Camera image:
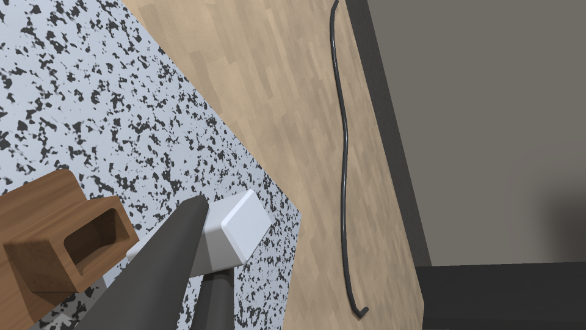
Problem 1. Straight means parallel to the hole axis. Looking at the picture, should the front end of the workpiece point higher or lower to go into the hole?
higher
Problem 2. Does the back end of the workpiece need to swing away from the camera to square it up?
Yes
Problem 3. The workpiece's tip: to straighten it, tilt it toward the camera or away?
Toward, by 2°.
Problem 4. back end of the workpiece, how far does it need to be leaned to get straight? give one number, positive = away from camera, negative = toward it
+2°
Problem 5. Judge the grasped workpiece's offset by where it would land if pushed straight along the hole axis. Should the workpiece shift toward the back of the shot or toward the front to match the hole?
Toward the front
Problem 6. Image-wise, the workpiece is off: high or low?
Low
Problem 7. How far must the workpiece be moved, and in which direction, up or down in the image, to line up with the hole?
5.3 mm up
